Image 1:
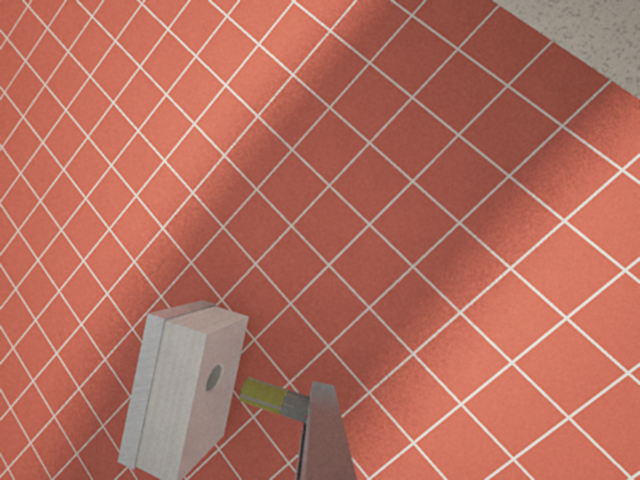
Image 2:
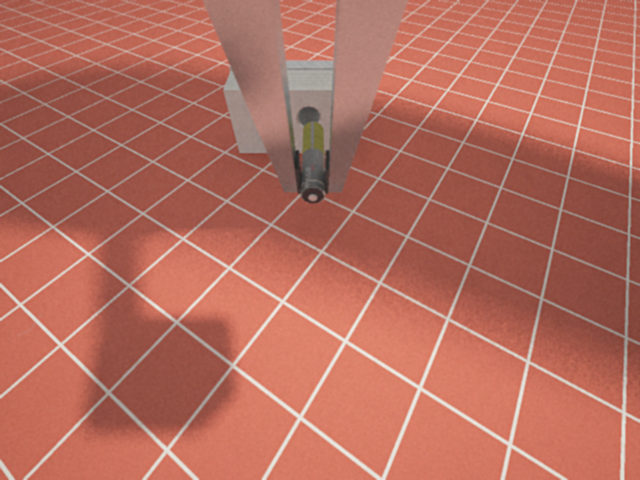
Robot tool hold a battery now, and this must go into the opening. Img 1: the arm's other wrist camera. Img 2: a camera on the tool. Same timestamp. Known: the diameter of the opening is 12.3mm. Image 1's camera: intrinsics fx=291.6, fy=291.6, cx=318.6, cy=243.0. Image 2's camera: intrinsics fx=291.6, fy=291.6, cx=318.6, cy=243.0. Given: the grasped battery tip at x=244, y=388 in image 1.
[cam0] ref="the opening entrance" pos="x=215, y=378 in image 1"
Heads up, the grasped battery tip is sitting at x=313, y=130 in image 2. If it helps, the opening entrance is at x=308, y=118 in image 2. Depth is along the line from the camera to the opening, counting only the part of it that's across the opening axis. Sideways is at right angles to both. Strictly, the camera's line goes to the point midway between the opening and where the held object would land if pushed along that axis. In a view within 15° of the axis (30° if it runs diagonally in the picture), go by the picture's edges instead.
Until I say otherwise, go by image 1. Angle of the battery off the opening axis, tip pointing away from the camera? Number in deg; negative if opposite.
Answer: -3
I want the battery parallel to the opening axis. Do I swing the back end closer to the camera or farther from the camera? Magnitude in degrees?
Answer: closer, 3°
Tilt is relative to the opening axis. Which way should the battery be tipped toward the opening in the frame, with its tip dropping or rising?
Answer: rising
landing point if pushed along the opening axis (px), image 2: x=313, y=111
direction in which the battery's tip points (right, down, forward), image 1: [-0.96, -0.20, 0.20]
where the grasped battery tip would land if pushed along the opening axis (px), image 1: x=211, y=376
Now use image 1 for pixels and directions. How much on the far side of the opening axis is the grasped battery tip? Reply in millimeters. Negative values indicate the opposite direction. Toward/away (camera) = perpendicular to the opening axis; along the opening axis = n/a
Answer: -4.9
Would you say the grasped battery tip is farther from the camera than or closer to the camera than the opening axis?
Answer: closer
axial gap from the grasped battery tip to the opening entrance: 17.9 mm
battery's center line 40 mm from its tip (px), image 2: x=312, y=189
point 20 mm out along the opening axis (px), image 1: x=251, y=391
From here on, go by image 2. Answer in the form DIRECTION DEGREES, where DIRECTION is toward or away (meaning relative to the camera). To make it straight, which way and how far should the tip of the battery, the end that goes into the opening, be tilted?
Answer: away 3
